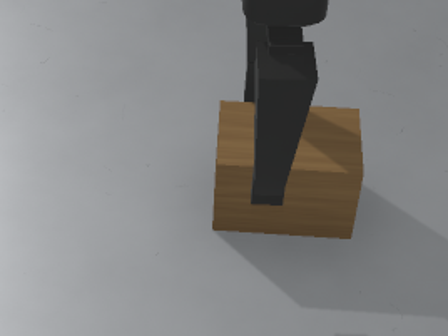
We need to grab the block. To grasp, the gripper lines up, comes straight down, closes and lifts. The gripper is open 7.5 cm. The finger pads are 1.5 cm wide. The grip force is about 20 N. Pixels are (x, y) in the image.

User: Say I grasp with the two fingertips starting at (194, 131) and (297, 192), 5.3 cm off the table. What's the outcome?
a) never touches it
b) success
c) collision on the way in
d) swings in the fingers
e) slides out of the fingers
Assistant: e
